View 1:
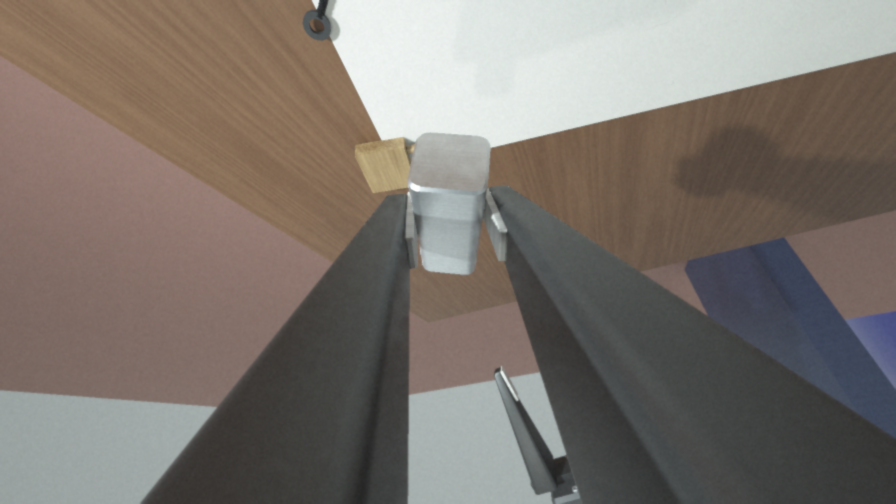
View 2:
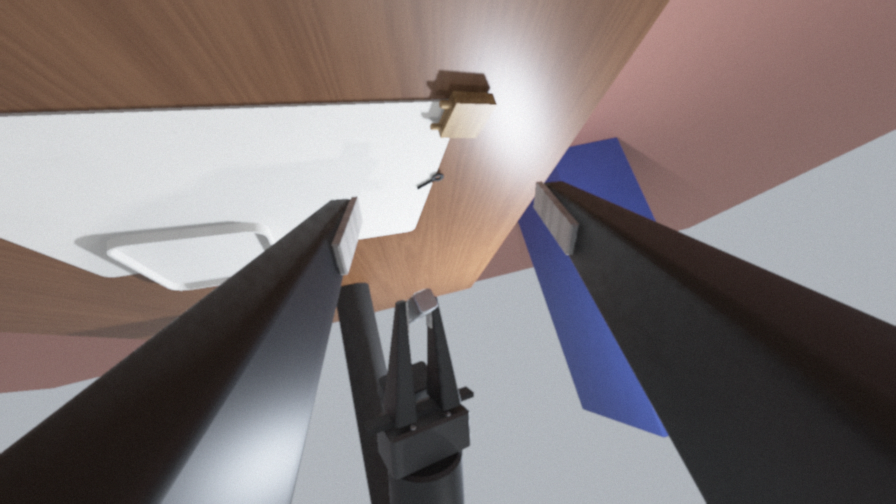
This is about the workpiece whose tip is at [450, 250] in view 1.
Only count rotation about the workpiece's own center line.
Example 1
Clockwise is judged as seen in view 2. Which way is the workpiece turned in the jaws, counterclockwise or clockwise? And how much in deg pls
counterclockwise, 11.7 degrees
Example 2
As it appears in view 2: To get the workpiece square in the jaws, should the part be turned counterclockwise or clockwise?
clockwise
